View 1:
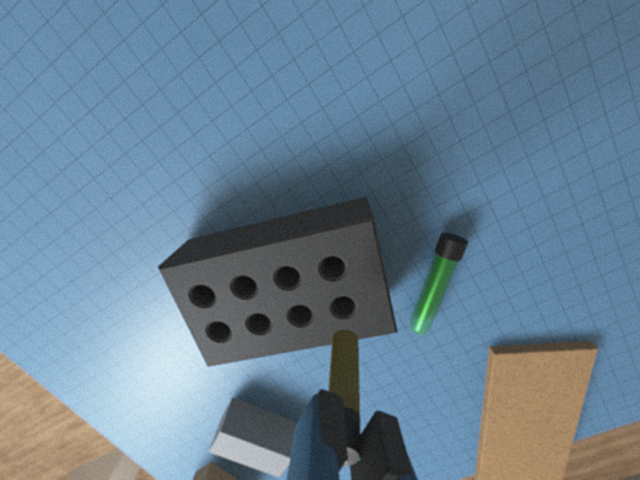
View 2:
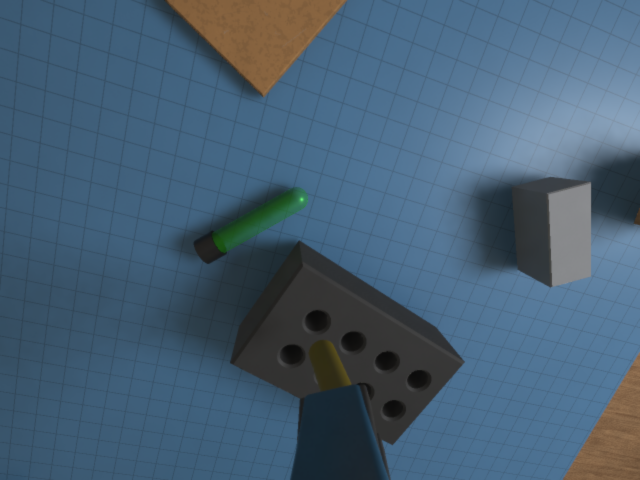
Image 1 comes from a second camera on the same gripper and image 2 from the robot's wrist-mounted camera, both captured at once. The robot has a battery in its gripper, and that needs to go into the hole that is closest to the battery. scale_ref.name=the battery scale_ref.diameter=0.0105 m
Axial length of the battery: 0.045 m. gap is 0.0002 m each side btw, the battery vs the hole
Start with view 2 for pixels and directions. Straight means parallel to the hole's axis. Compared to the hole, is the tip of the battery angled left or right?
Left.

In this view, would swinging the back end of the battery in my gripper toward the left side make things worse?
No

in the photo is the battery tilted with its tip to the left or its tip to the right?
left
